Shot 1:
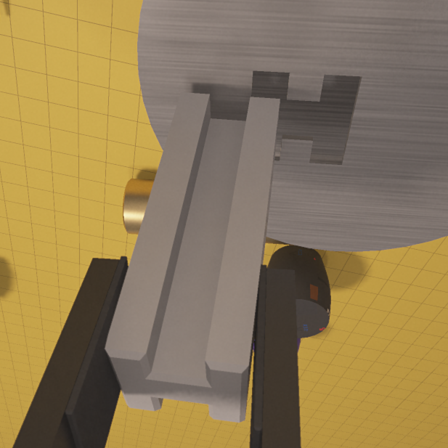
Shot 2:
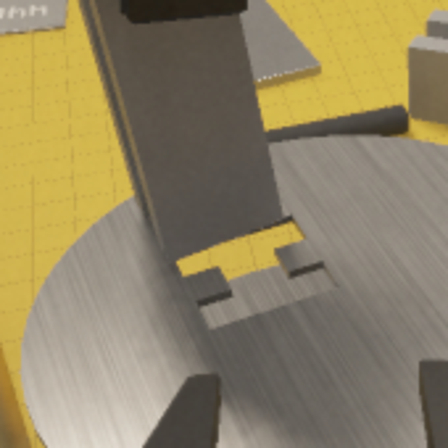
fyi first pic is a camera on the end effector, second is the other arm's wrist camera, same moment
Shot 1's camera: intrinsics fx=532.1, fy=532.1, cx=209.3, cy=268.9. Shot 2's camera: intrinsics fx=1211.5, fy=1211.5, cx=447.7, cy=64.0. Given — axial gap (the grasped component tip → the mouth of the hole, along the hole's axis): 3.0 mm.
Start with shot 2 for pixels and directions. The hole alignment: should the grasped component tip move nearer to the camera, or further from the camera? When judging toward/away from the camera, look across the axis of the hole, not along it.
nearer

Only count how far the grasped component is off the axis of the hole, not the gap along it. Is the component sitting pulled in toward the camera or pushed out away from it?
Pushed out away from the camera, 18.7 mm.

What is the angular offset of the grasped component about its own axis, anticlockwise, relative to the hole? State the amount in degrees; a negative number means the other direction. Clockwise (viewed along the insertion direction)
1

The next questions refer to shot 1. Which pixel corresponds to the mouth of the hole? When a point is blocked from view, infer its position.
(300, 120)

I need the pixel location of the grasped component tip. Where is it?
(230, 132)

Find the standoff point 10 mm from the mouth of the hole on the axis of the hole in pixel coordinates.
(300, 140)

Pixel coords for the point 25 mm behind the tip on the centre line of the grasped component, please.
(218, 192)

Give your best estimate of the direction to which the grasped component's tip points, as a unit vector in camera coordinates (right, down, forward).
[0.15, -0.80, 0.58]

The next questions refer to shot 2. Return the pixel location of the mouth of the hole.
(253, 268)

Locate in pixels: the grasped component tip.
(209, 213)

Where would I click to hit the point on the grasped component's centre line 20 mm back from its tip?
(191, 143)

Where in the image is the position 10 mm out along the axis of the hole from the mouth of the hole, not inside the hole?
(249, 233)

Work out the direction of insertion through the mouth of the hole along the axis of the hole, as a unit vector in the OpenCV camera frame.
[0.00, 0.87, 0.50]

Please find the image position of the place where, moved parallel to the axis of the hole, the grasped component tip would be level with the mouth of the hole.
(210, 224)

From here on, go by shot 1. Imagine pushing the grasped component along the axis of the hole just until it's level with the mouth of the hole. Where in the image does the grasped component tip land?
(231, 127)
